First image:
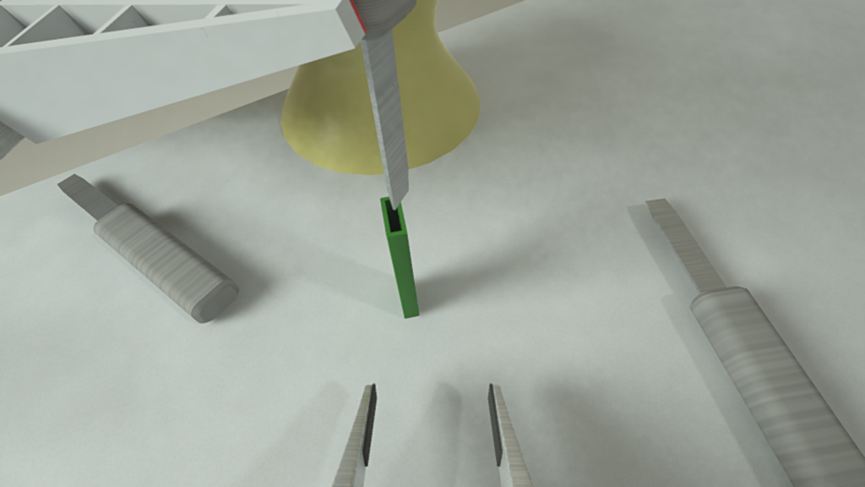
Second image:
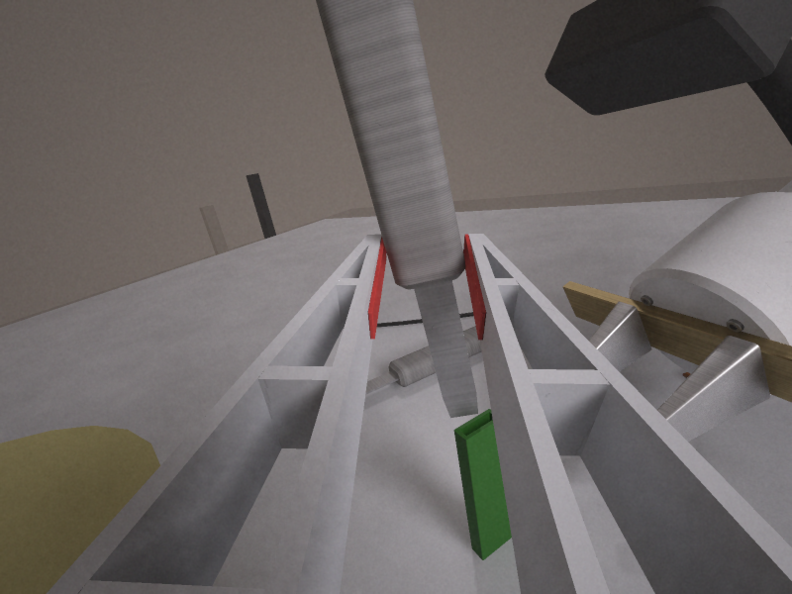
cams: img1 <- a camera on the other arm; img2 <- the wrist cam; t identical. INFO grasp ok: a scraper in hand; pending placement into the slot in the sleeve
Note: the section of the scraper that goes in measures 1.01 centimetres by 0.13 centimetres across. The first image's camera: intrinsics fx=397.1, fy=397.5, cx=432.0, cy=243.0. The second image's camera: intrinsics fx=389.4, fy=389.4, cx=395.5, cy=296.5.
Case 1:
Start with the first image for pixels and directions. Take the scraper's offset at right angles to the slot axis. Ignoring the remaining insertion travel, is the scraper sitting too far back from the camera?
Yes.
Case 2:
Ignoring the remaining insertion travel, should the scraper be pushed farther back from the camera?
No.
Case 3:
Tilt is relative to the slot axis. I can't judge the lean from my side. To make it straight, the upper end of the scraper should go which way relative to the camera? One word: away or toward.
toward
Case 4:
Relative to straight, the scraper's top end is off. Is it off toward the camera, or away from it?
away
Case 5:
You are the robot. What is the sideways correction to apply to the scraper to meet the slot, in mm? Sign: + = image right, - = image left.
-2.9 mm
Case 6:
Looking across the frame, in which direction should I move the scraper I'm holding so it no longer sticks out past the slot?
To the left.
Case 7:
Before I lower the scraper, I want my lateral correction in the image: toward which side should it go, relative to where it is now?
The left.
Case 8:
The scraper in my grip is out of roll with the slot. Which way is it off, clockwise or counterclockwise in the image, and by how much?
Clockwise, by 35°.
